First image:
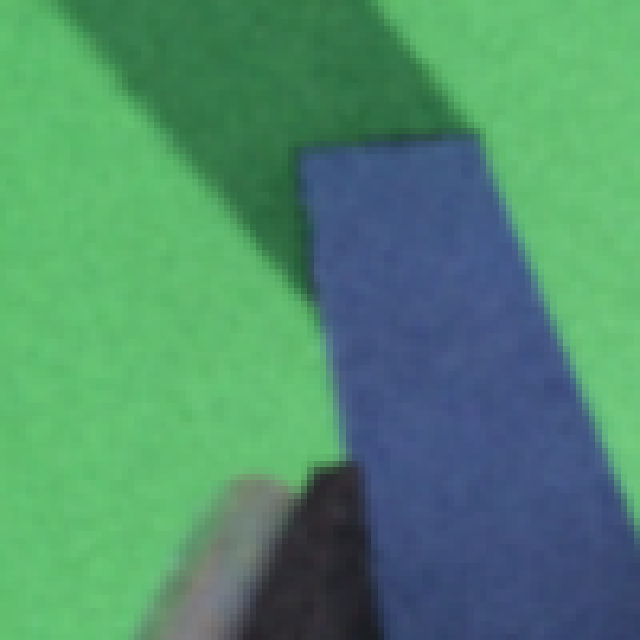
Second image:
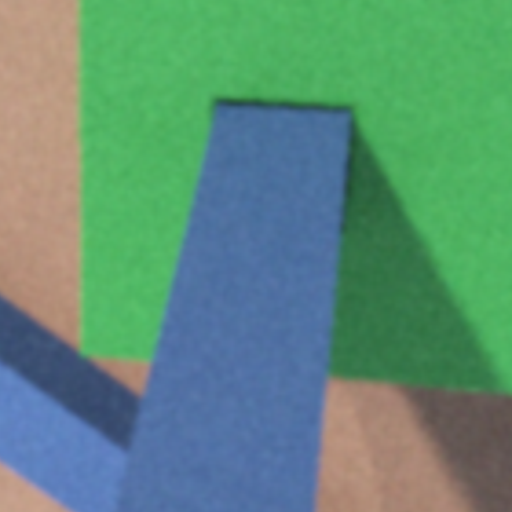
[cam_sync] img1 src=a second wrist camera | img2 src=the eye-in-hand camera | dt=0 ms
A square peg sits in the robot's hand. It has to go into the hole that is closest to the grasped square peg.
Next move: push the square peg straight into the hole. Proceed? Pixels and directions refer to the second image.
Yes. It's lined up and straight, so slide it straight in.

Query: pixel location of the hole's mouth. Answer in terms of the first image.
(398,230)

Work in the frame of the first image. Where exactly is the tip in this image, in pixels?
(398,230)

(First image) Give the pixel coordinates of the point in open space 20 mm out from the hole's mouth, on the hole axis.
(424,324)

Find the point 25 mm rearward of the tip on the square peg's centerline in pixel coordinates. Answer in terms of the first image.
(431,350)

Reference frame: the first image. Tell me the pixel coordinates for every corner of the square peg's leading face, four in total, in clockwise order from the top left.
(299,151), (478,135), (493,305), (319,322)

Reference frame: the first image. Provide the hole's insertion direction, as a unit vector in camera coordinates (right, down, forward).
[-0.22, -0.42, 0.88]

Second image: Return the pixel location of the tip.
(278,168)

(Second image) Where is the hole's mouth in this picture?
(278,166)

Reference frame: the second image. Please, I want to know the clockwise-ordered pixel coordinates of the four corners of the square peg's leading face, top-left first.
(216,104), (350,112), (338,230), (211,221)

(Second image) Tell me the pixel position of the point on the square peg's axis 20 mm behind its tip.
(260,280)

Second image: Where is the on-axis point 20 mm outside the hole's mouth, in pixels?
(260,278)

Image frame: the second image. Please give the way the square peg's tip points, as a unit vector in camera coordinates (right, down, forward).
[0.20, -0.57, 0.79]

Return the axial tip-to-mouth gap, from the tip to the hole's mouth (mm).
0.2

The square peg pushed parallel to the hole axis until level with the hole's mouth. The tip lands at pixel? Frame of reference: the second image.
(279,167)

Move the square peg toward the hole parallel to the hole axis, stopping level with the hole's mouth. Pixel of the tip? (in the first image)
(398,229)

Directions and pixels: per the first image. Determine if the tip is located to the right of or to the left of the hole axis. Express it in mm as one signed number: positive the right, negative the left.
0.0
